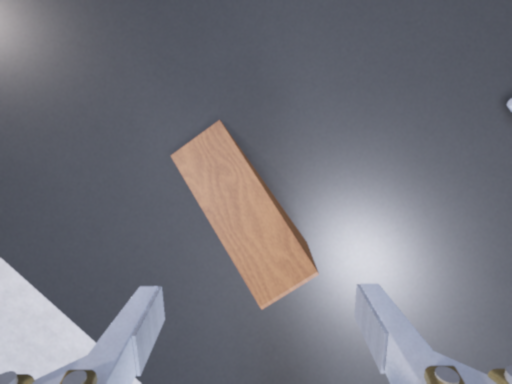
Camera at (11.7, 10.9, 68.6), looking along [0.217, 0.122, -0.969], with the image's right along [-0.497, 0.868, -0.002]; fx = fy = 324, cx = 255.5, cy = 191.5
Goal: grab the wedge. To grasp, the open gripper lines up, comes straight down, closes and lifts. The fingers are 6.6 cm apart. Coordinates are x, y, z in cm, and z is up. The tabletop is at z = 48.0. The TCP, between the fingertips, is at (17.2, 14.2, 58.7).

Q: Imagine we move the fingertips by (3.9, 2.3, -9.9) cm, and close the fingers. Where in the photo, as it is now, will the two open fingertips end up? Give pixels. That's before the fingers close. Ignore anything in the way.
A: (209, 277) and (307, 276)

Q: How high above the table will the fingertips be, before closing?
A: 0.8 cm

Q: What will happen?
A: A finger catches its edge, and pushes it aside.
